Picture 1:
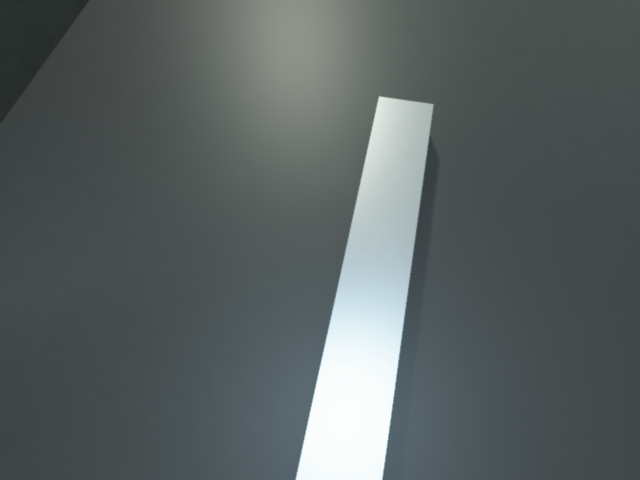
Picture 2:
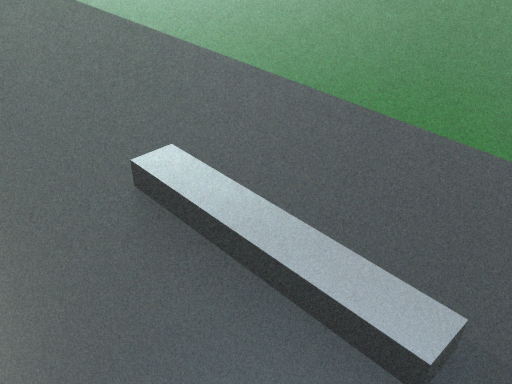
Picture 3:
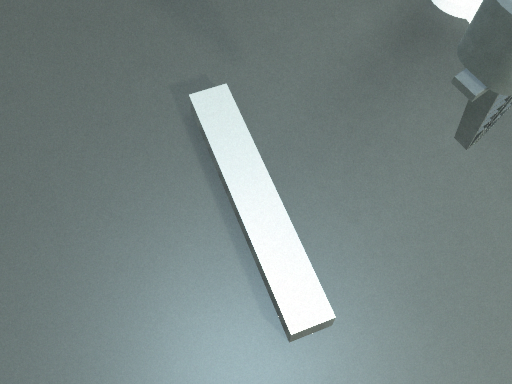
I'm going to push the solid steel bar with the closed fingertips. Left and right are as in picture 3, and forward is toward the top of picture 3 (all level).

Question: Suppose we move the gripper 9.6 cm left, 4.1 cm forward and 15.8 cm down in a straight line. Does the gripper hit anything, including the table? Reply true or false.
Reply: false
